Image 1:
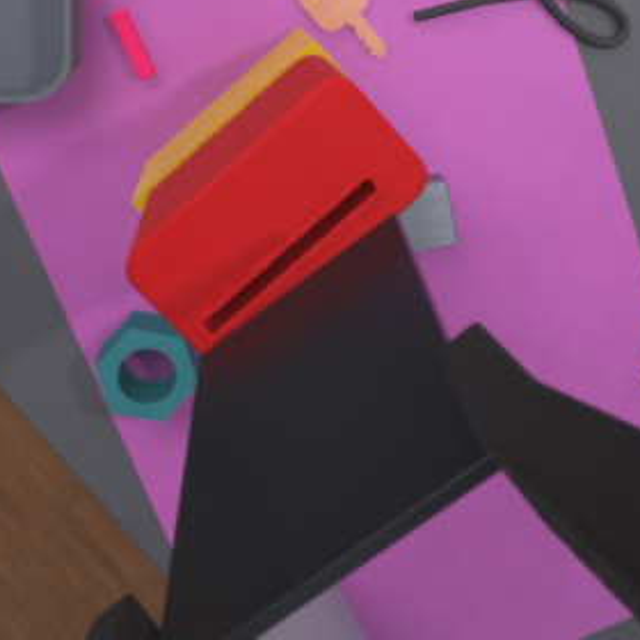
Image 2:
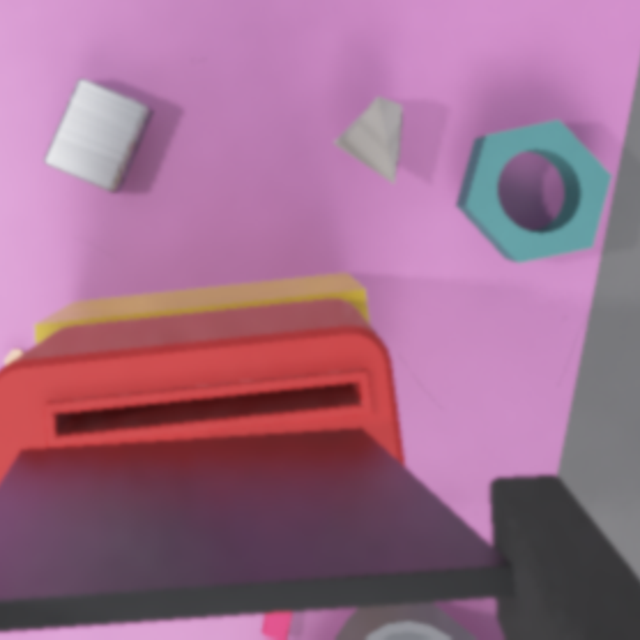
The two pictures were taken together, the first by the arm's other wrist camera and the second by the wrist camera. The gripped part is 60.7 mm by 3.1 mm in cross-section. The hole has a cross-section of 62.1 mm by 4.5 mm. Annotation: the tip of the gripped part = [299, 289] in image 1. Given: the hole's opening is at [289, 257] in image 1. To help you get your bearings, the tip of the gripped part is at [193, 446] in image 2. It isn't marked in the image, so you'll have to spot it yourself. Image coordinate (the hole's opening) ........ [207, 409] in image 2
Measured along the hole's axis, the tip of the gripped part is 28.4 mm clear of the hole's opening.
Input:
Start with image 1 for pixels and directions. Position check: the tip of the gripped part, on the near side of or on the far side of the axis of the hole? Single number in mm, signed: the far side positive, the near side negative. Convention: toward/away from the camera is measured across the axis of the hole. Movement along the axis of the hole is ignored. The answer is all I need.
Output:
-1.8

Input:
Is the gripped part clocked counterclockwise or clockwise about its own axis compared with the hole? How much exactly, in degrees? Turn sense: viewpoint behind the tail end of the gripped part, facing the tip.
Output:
Clockwise, 3°

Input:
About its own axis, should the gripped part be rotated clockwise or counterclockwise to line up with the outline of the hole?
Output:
Counterclockwise

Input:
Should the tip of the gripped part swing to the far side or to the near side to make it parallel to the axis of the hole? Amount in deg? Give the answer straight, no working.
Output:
Far side, 4°

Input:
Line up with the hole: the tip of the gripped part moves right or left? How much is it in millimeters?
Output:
Left, 0.5 mm

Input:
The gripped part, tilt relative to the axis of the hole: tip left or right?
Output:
Right

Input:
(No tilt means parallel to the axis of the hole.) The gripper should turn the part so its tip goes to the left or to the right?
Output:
So the tip goes to the left.
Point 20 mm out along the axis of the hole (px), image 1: [295, 284]
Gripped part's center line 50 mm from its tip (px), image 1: [309, 409]
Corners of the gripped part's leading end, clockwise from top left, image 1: [199, 355], [393, 211], [401, 221], [207, 364]
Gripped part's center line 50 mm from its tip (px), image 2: [205, 510]
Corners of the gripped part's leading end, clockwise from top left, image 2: [21, 448], [362, 427], [363, 445], [21, 467]
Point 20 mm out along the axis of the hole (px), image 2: [202, 428]
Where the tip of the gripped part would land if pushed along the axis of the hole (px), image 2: [201, 416]
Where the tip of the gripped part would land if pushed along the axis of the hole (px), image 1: [290, 251]

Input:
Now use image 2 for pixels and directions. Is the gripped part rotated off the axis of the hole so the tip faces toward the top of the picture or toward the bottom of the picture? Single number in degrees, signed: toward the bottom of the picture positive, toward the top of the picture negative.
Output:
2

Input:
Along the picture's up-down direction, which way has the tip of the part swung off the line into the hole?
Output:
Downward
